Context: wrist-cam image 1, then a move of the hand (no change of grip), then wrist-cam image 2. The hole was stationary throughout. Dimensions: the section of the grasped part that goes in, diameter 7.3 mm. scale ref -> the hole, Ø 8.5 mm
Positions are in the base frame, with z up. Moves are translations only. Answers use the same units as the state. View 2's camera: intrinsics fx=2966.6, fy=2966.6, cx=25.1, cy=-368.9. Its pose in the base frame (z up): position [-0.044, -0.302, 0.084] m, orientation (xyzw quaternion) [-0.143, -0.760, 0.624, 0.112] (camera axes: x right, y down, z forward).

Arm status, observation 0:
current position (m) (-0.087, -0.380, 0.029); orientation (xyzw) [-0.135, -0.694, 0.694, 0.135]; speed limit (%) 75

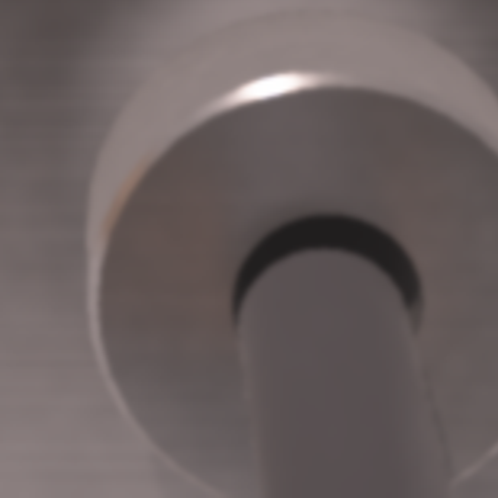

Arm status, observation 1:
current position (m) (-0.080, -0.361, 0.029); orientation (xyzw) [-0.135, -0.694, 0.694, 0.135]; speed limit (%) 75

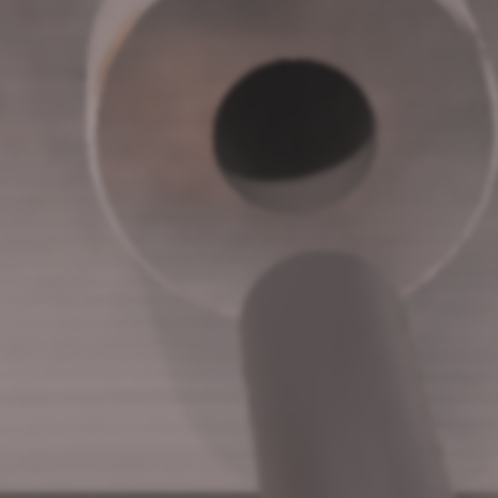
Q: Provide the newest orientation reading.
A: [-0.135, -0.694, 0.694, 0.135]
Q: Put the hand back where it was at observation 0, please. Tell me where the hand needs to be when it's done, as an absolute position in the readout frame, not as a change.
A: (-0.087, -0.380, 0.029)
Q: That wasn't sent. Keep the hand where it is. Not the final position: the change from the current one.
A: (0.000, 0.000, 0.000)
